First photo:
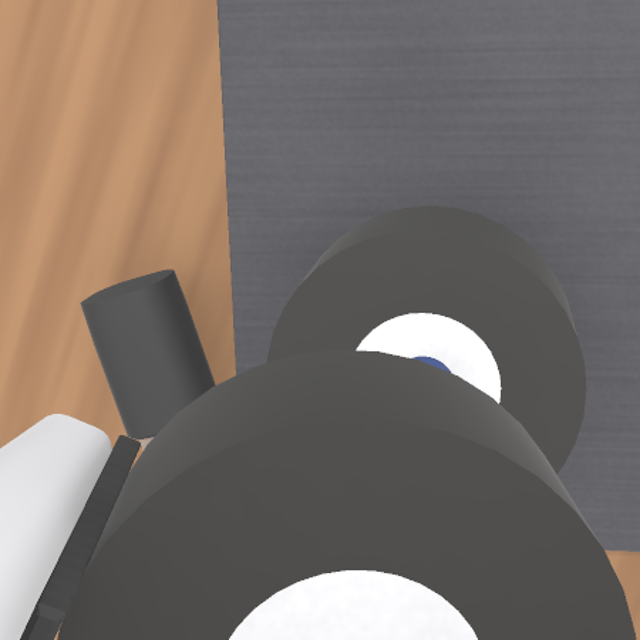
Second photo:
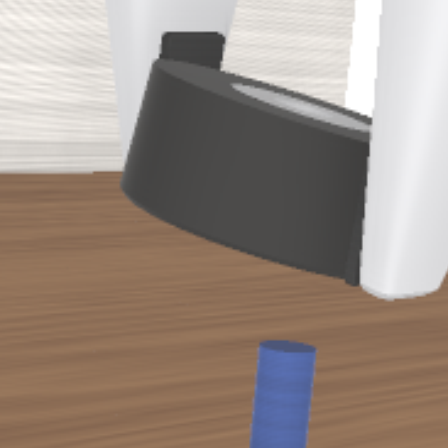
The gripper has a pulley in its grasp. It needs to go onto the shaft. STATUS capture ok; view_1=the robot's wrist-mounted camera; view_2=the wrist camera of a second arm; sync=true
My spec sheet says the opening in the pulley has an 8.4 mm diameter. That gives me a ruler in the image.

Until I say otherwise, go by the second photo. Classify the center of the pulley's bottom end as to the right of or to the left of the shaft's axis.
left

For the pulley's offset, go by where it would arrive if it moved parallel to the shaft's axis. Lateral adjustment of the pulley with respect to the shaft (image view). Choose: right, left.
Right

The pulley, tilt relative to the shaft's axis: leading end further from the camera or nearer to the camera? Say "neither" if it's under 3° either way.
neither

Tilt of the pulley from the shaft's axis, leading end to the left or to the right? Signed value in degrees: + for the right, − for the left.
-11.4

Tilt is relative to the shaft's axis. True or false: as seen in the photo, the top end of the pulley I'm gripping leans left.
False
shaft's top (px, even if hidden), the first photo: (405, 481)
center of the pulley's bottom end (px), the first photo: (341, 576)
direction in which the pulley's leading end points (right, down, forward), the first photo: [-0.09, -0.14, 0.99]
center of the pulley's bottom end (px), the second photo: (265, 232)
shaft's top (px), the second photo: (287, 346)
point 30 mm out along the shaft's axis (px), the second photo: (310, 127)
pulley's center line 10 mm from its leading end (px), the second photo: (287, 161)
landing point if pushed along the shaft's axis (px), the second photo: (255, 343)
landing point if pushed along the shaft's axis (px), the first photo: (364, 493)

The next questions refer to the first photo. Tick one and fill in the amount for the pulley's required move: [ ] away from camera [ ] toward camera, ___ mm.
Toward camera, 2.4 mm
